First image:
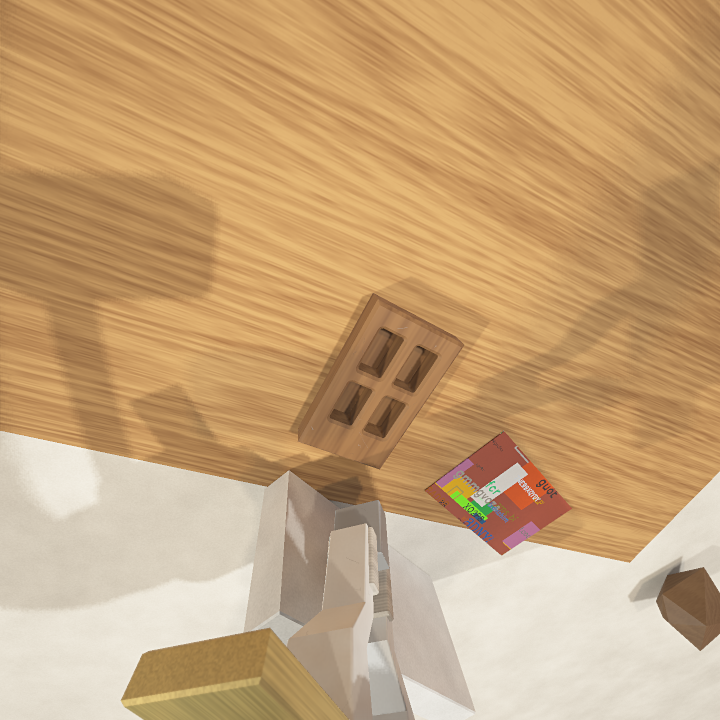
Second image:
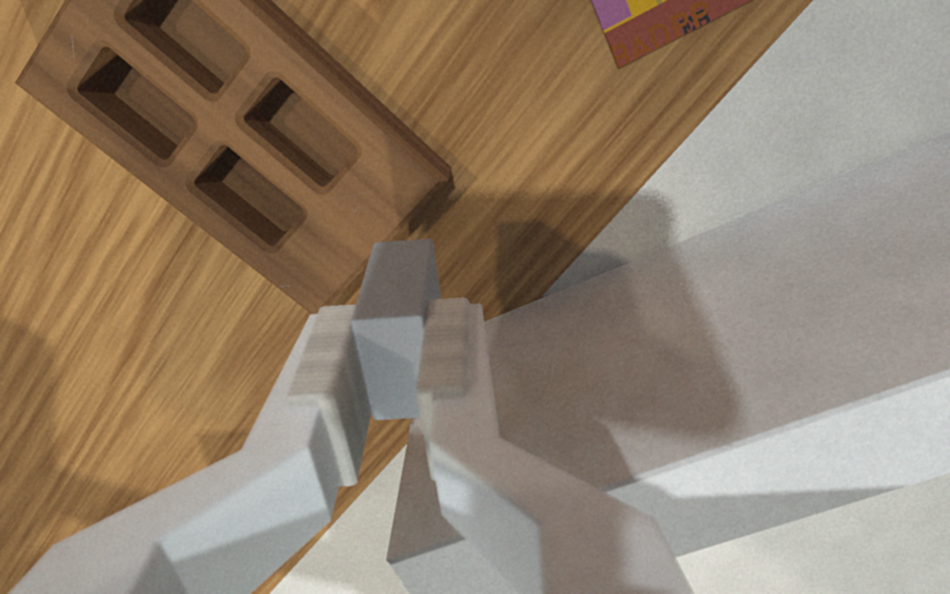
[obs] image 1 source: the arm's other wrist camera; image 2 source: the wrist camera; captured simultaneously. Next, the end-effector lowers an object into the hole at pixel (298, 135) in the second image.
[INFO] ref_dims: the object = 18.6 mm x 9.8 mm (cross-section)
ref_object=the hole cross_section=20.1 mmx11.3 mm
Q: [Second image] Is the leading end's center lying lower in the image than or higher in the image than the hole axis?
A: lower

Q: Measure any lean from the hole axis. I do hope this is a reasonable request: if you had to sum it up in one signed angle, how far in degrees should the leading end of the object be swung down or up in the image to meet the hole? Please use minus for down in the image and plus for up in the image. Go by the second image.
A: -8°

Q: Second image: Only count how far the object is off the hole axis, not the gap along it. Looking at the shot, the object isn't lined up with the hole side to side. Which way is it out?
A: Right

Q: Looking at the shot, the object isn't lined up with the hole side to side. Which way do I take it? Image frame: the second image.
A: Left

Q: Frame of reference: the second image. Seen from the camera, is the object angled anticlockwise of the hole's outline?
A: No
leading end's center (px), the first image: (360, 512)
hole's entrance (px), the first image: (385, 419)
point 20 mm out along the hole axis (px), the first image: (395, 448)
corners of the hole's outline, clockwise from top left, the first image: (385, 396), (407, 405), (384, 440), (363, 432)
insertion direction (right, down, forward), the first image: [-0.14, -0.41, 0.90]
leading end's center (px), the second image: (410, 288)
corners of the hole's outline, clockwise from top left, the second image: (273, 75), (357, 150), (322, 191), (238, 120)
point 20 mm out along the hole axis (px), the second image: (266, 159)
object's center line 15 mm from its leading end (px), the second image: (401, 341)
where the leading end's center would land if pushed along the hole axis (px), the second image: (423, 239)
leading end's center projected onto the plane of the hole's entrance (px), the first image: (353, 470)

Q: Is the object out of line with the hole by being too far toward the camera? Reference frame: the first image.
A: No

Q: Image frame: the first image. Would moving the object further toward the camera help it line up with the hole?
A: Yes
